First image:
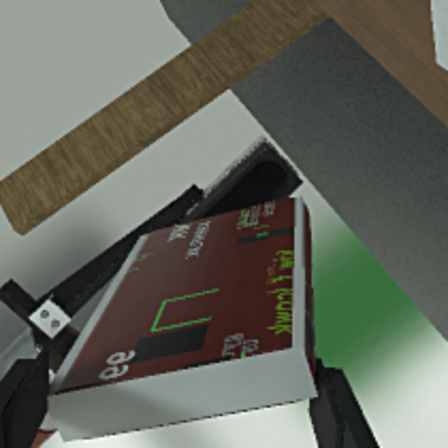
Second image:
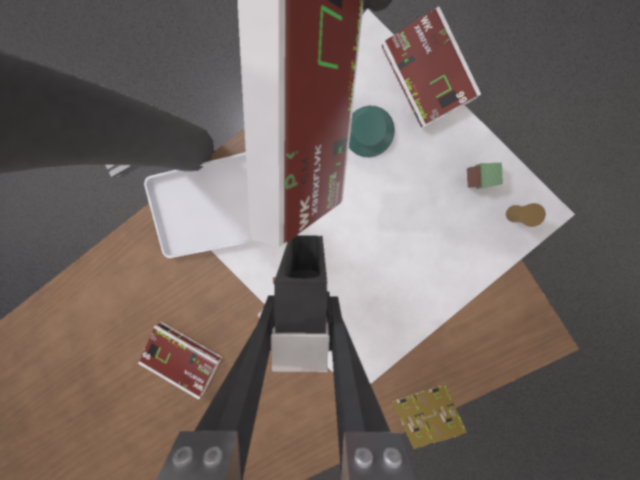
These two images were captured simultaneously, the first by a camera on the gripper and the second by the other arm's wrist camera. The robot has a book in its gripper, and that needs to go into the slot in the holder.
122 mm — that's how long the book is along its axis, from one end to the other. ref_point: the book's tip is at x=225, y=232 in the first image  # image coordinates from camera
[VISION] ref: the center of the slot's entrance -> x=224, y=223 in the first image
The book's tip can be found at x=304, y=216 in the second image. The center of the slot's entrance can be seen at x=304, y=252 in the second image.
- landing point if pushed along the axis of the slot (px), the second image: x=304, y=252
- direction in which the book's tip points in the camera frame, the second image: [-0.06, 0.88, 0.46]

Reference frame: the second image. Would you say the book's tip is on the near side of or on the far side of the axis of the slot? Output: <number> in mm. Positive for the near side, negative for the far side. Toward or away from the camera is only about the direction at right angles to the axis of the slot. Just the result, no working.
-0.7
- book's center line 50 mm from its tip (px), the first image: x=211, y=281
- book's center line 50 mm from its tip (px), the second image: x=308, y=128
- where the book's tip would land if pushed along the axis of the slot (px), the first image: x=225, y=222

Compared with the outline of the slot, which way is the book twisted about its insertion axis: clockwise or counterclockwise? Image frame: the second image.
It's twisted clockwise.

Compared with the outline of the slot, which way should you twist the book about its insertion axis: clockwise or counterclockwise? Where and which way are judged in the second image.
Twist it counterclockwise.
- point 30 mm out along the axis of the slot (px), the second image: x=304, y=204

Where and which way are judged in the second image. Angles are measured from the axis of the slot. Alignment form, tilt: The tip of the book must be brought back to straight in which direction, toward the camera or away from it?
The tip must be brought back 12° toward the camera.

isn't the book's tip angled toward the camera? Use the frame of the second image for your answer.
no

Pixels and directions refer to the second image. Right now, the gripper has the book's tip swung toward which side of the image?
Left

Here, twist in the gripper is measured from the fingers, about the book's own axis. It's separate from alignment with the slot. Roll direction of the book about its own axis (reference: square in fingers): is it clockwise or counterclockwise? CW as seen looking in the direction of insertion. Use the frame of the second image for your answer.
counterclockwise

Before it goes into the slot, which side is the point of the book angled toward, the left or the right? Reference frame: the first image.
It's angled toward the right.
